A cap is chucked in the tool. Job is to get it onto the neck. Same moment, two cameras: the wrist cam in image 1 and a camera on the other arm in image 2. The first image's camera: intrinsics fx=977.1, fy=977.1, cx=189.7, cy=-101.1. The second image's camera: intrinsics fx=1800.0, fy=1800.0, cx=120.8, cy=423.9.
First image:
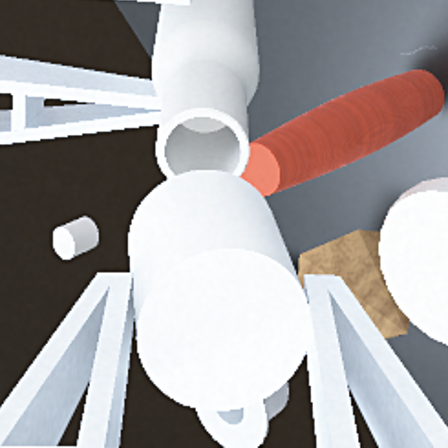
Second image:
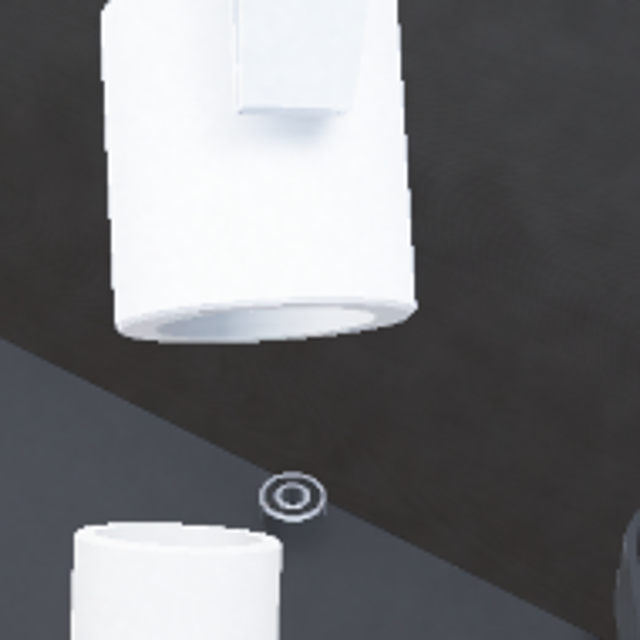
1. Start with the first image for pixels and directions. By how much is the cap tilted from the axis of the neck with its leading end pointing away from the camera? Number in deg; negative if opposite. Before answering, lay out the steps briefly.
Leading end at (202, 238)
10 mm back along its center line: (213, 285)
If it were straight, that would be at (200, 292)
The difference has a component of 7.4 px nearer to the camera
At about 8.27 px/mm, that's 7.4 / 8.27 = 0.9 mm
Its back end leans asin(0.9 / 10) = 5° that way, so its leading end points further from the camera
=> 5
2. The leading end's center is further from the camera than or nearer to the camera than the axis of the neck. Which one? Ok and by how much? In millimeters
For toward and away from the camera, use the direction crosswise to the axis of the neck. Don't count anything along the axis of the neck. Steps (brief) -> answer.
The first image: leading end at (202, 238), neck at (202, 151)
The second image: leading end at (264, 324), neck at (178, 535)
Let g be the gap along the axis, d the offset away from the first image's camera, and s the offset to the right in the first image
s ≈ 0.3 mm
In the first image it looks 9.8 mm out along the axis: 0.47 g + 0.88 d = 9.8
In the second image it looks 12.3 mm out along the axis: 0.99 g + 0.01 d + 0.12 s = 12.3
Solving: g = 12.3 mm, d = 4.5 mm
=> 4.5 mm further
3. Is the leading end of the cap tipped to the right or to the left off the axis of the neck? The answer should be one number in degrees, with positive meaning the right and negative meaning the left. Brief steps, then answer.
Leading end at (202, 238)
10 mm back along its center line: (213, 285)
If it were straight, that would be at (200, 292)
The difference has a component of 12.4 px to the right
At about 9.43 px/mm, that's 12.4 / 9.43 = 1.3 mm
Its back end leans asin(1.3 / 10) = 7° that way, so its leading end points to the left
=> -7
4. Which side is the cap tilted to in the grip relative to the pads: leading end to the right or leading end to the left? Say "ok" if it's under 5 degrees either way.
Left
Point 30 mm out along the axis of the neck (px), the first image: (197, 301)
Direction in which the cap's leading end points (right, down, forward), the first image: [-0.11, -0.15, 0.98]
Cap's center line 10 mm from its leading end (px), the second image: (255, 152)
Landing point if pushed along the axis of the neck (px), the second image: (254, 538)
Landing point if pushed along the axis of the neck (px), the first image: (204, 183)
